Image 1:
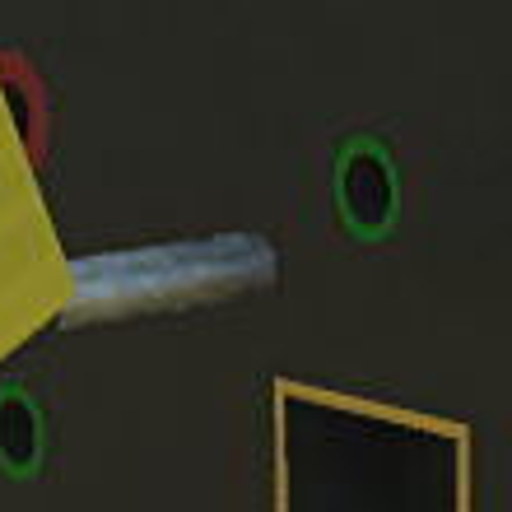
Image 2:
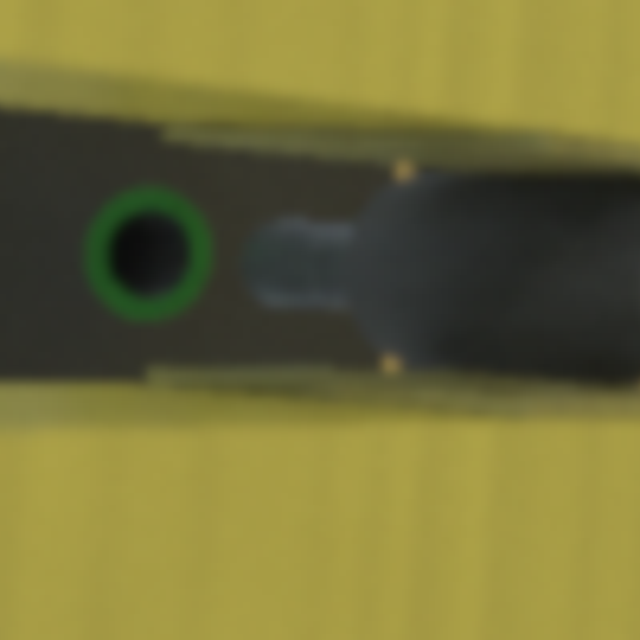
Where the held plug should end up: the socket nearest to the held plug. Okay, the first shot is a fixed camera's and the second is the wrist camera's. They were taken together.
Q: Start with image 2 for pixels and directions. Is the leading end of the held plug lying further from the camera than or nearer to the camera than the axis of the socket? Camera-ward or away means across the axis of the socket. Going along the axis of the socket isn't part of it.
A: further
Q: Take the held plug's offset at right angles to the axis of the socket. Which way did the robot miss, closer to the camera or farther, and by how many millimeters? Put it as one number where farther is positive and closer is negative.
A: +3 mm
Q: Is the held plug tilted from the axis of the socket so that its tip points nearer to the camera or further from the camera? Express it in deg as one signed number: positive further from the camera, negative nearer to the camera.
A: 0
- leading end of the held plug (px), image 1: (262, 261)
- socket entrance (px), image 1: (367, 189)
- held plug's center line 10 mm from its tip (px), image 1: (127, 284)
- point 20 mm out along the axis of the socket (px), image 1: (99, 230)
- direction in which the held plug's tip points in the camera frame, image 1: [0.73, -0.07, 0.68]
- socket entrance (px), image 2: (149, 254)
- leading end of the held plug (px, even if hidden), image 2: (274, 263)
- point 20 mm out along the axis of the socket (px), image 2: (304, 262)
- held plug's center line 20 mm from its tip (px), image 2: (454, 271)
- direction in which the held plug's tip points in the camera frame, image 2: [-0.52, 0.06, 0.85]
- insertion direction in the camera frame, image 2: [-0.52, 0.05, 0.85]
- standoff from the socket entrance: 8 mm
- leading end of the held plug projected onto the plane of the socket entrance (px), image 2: (214, 260)
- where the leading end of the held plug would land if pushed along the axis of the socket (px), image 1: (367, 245)
